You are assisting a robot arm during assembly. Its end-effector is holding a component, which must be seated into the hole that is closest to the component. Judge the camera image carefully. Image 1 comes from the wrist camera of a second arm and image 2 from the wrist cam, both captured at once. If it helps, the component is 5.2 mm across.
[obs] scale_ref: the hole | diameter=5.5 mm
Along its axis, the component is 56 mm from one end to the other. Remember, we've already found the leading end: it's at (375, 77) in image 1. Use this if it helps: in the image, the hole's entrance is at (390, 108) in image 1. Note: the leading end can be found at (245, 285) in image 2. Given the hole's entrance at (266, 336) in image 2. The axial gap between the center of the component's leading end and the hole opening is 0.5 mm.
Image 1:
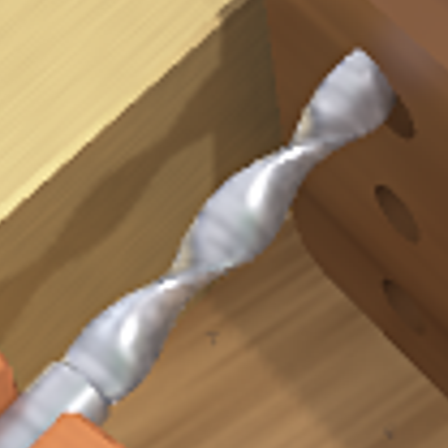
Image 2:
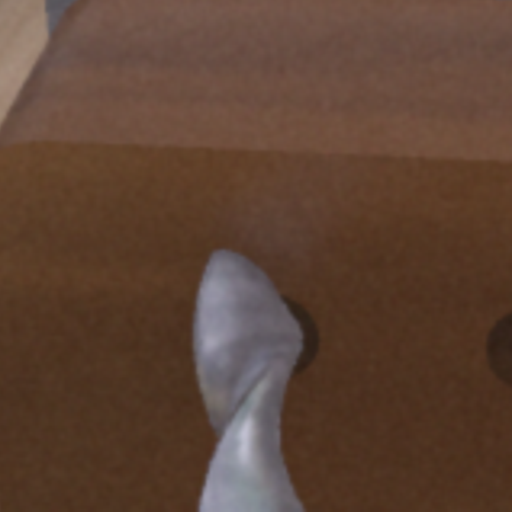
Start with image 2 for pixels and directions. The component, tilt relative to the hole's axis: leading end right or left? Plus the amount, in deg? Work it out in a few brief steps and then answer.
Leading end at (245, 285)
10 mm back along its center line: (253, 431)
If it were straight, that would be at (207, 428)
The difference has a component of 45.6 px right
At about 22.68 px/mm, that's 45.6 / 22.68 = 2.0 mm
Its tail end leans asin(2.0 / 10) = 12° that way, so its leading end points left
=> Left, 12 degrees
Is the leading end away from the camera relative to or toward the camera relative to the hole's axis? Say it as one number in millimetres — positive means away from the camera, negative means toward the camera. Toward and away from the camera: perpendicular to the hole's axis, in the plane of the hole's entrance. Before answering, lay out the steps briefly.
Image 2: leading end at (245, 285), hole at (266, 336)
Image 1: leading end at (375, 77), hole at (390, 108)
Let g be the gap along the axis, d the offset away from image 2's camera, and s the offset to the right in image 2
s ≈ -1.6 mm
In image 2 it looks -2.1 mm out along the axis: 0.64 g + 0.77 d + 0.01 s = -2.1
In image 1 it looks -0.4 mm out along the axis: 0.93 g + 0.35 d - 0.1 s = -0.4
Solving: g = 0.6 mm, d = -3.2 mm
=> -3.2
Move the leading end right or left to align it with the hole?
Right
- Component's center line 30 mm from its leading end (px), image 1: (93, 376)
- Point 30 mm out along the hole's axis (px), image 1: (54, 345)
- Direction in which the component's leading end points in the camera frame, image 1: [0.63, -0.61, 0.47]
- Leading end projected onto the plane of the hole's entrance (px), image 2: (247, 278)
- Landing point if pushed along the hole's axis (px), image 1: (381, 73)
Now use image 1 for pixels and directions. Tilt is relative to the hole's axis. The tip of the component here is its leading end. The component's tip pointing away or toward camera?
away
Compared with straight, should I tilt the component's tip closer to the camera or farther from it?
Closer to the camera.
